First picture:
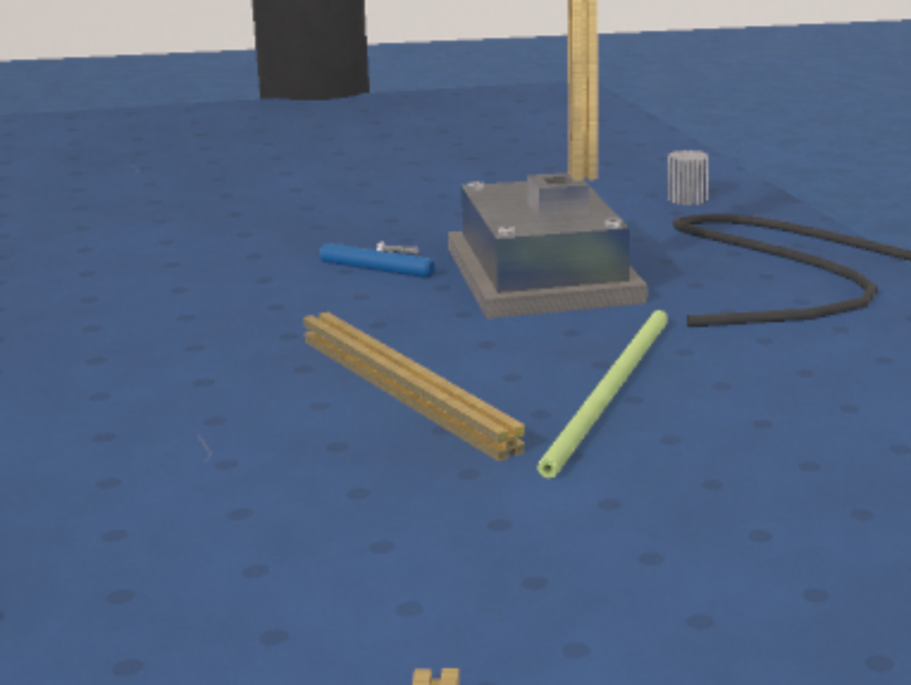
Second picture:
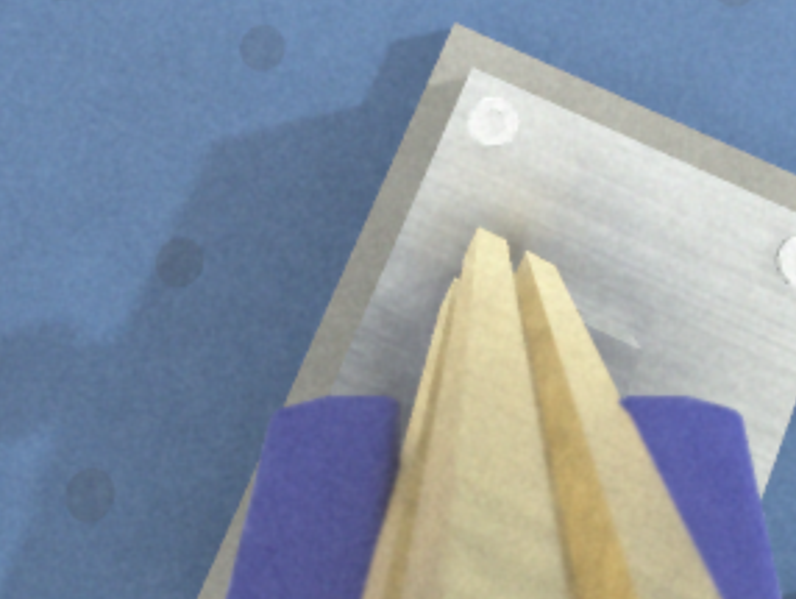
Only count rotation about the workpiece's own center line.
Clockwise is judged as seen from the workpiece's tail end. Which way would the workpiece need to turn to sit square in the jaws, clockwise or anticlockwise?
Anticlockwise

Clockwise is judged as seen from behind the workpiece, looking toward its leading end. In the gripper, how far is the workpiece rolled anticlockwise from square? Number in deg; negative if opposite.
-26

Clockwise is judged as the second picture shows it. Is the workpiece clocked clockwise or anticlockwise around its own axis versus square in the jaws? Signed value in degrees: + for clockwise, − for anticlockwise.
26

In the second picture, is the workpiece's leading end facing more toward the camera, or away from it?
Away
